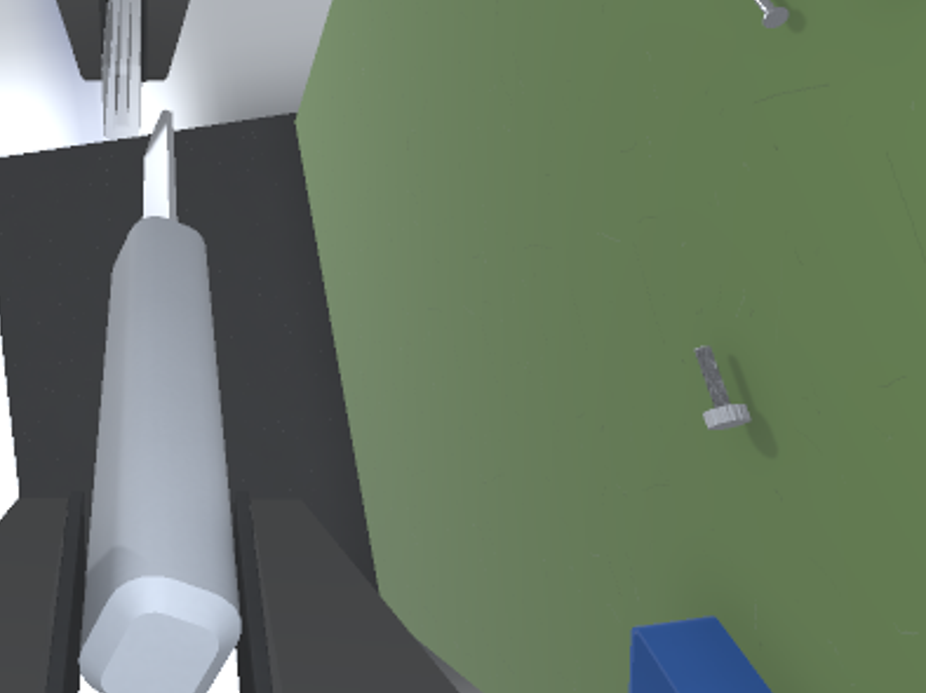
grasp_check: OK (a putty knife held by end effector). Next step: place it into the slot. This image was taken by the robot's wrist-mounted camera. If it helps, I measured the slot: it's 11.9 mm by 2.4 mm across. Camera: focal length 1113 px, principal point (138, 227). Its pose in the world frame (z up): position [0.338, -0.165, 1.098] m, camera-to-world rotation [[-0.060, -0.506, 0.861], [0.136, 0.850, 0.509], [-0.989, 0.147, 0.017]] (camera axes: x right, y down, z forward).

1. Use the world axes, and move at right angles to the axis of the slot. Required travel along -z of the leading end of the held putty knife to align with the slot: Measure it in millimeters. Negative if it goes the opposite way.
-6.9

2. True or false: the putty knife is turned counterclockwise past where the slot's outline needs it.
False

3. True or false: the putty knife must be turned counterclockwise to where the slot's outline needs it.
True

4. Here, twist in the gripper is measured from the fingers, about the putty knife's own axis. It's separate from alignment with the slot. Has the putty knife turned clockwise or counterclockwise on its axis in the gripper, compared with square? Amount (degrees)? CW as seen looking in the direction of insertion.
23.6 deg clockwise

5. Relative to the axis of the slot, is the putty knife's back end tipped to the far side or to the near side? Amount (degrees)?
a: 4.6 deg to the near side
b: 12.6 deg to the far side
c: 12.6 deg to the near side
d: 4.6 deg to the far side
c

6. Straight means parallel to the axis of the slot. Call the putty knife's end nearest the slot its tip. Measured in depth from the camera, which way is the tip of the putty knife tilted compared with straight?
Away from the camera

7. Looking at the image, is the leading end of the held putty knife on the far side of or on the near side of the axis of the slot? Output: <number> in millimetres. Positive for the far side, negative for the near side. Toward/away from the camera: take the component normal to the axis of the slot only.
4.0

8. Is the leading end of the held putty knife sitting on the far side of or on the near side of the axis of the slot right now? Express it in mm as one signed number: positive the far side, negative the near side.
4.0

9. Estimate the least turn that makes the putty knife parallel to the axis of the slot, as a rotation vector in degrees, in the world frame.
[-1, 2, -12]

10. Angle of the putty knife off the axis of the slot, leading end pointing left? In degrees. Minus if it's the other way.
-0.3

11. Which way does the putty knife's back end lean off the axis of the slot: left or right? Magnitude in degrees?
0.3 deg left

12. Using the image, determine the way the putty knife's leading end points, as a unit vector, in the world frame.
[0.99, 0.13, -0.06]

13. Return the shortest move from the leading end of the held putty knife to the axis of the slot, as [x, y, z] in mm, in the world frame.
[0.2, -5.2, 6.9]

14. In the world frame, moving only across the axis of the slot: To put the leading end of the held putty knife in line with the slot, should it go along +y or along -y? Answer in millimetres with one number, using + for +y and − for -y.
-5.2
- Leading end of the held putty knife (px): (158, 122)
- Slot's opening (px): (121, 102)
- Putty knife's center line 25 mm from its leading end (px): (158, 164)
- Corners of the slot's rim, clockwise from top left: (114, 76), (126, 76), (127, 127), (116, 127)
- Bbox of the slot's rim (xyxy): [114, 76, 127, 127]

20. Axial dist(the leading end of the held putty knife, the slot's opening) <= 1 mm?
Yes
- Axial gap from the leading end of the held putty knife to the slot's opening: 0.7 mm
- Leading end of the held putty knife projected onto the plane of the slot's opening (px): (158, 120)
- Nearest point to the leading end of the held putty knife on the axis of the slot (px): (121, 104)
